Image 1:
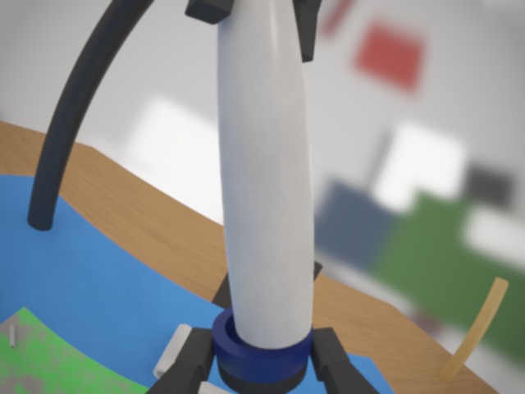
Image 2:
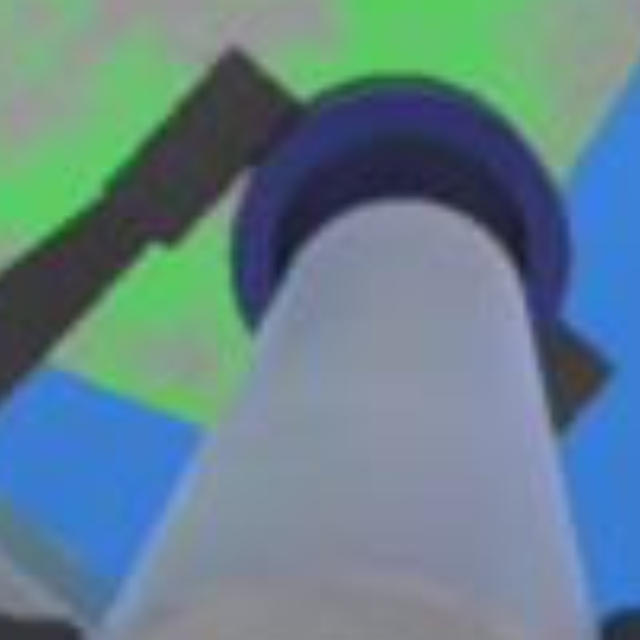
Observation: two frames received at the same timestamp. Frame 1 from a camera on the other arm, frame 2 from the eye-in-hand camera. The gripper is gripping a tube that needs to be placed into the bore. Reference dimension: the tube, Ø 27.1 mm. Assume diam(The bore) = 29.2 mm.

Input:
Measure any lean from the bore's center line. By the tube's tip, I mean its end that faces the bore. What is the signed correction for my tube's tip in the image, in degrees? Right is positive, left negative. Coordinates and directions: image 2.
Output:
-3°
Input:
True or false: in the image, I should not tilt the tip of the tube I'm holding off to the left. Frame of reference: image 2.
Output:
False
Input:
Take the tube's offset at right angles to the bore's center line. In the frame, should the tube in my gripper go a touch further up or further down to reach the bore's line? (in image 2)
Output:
up
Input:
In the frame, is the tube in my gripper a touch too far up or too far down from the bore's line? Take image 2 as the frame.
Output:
down
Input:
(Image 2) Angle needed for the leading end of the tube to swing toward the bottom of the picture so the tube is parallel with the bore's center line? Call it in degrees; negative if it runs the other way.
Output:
-1
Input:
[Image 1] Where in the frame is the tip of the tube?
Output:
[273, 323]
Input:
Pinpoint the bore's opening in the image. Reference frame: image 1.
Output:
[262, 325]
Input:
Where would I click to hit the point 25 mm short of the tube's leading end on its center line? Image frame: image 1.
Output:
[270, 261]
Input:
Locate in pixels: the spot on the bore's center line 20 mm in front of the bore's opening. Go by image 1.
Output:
[262, 281]
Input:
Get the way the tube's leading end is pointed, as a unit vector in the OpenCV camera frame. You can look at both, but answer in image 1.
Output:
[0.06, 0.99, 0.10]
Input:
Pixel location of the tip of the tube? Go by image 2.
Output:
[401, 318]
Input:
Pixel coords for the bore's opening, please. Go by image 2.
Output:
[400, 258]
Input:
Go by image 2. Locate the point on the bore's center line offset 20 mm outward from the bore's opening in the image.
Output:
[406, 297]
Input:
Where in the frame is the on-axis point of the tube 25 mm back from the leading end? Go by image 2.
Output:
[394, 371]
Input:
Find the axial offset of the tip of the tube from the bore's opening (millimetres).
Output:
4.5
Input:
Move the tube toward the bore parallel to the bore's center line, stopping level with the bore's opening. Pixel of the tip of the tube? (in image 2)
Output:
[400, 309]
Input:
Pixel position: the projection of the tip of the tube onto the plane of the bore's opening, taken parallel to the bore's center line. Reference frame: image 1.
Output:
[273, 332]
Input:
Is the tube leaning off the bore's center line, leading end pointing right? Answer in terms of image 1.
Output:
yes
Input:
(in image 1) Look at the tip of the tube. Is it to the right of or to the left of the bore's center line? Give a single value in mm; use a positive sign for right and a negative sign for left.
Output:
4.1
